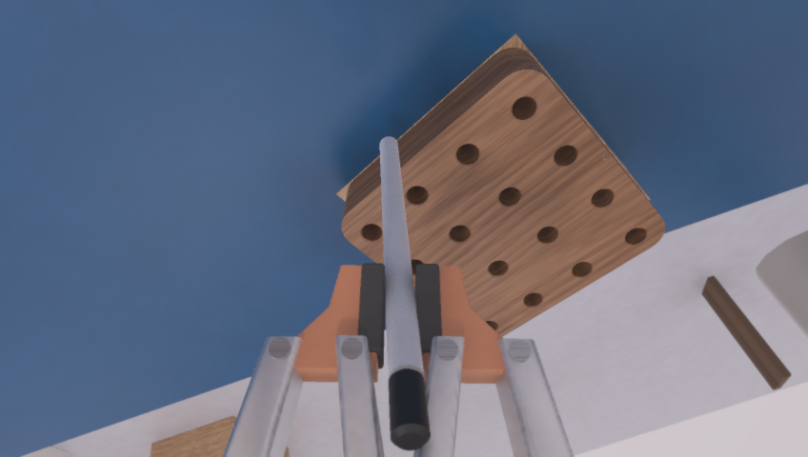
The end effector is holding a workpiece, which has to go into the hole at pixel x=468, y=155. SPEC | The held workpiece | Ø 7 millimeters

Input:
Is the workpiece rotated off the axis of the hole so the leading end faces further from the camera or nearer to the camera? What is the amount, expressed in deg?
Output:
2 deg further
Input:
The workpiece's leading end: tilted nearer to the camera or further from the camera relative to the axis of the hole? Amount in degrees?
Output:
2 deg further
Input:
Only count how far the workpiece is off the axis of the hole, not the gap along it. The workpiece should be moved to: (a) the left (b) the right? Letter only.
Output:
b
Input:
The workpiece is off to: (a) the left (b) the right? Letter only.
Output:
a
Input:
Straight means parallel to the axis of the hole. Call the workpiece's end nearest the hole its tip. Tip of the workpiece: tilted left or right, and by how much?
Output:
Left by 3°
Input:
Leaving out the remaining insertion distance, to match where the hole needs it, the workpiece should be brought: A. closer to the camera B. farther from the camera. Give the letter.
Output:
B
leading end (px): (387, 133)
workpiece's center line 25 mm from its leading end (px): (389, 159)
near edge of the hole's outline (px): (467, 144)
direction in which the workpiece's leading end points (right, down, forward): [-0.05, -0.53, 0.85]
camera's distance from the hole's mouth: 21.5 cm
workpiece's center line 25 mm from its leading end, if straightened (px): (386, 162)
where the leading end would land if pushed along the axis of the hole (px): (388, 132)
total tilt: 4 deg
